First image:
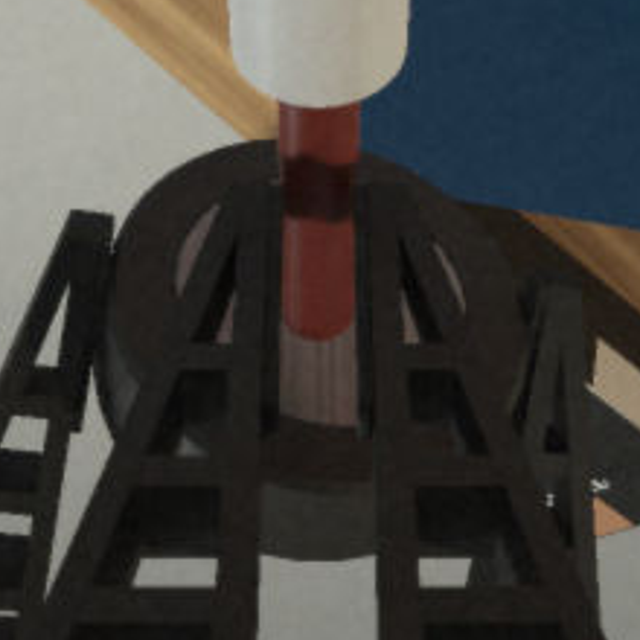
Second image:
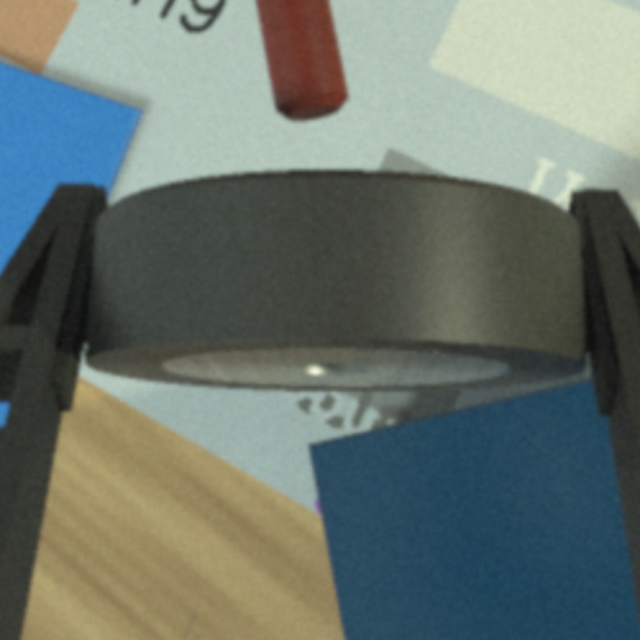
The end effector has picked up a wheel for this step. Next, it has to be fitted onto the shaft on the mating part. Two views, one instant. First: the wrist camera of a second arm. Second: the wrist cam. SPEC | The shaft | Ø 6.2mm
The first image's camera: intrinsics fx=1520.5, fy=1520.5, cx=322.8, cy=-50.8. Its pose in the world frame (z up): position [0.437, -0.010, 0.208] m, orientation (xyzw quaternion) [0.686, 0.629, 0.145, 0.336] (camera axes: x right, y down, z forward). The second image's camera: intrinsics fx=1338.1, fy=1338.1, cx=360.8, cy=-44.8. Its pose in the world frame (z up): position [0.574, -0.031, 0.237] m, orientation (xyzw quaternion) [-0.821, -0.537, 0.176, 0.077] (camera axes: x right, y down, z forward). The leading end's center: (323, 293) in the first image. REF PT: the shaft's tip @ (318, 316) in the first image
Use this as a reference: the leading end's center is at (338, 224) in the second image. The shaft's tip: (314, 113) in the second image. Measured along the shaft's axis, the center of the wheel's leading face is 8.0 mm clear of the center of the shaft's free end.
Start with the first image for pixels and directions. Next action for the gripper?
Swing the wheel's back end 12° to the right and 3° further from the camera, pivoting on its leading end. Move the wheel 7.9 mm nearer to the camera. Then slide it straight on.
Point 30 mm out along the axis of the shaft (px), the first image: (317, 488)
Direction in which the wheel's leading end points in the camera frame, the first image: [0.21, -0.75, -0.62]
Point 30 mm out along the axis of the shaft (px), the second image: (389, 502)
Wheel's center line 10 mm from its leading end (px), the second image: (336, 346)
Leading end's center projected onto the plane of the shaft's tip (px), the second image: (320, 134)
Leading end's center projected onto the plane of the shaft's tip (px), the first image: (323, 241)
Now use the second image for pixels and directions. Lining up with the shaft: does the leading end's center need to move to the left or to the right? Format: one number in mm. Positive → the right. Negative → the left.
-0.2
